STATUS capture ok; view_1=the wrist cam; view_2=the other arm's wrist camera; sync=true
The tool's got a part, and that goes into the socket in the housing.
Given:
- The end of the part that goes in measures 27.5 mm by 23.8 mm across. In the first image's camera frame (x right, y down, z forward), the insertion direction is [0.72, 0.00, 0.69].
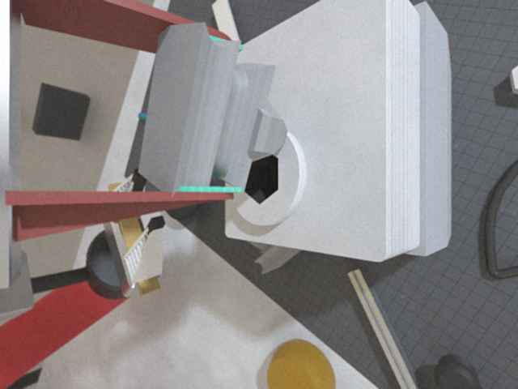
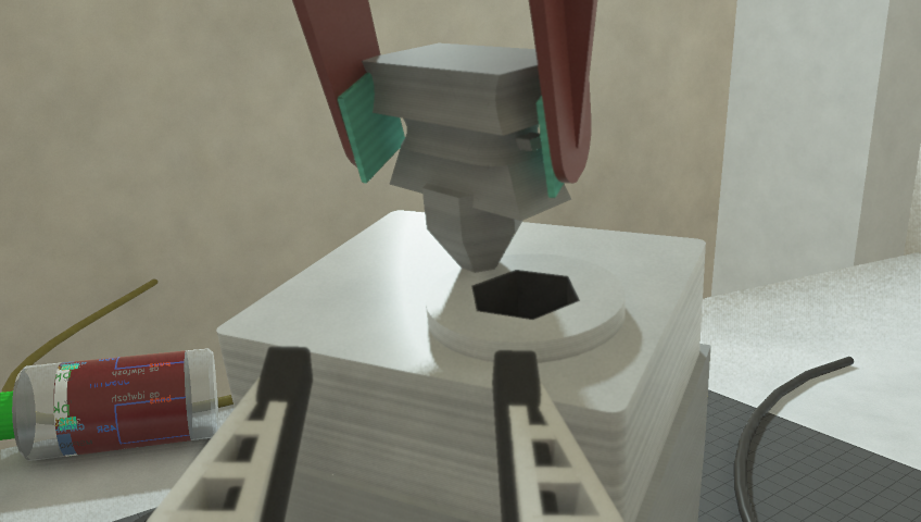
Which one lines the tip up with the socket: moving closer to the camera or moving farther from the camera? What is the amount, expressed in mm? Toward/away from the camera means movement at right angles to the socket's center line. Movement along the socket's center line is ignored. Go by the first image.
8.9 mm farther

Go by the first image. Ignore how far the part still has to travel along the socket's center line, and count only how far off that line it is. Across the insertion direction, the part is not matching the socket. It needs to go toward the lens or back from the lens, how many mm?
Back from the lens, 8.9 mm.

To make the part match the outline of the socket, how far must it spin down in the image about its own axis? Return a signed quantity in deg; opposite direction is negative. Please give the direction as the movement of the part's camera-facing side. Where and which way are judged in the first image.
-21

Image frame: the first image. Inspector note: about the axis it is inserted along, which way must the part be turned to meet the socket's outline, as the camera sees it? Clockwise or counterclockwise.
counterclockwise

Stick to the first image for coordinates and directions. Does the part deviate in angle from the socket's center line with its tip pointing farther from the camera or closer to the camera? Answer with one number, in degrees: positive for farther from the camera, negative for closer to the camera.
0

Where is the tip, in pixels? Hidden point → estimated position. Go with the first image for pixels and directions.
(278,135)

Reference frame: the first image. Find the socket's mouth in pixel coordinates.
(259,175)

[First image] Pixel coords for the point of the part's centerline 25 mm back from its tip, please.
(236,125)

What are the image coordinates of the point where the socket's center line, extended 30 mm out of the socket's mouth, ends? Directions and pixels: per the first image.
(208,171)

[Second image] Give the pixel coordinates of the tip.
(480,264)

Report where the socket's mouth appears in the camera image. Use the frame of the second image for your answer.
(524,293)

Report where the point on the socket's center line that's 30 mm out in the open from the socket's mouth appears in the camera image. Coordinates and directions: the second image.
(518,176)

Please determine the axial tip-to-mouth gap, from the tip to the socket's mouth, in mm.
0.2

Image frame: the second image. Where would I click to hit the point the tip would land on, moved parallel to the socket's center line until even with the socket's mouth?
(480,264)

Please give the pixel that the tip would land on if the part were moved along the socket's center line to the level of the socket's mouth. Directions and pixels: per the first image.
(278,135)
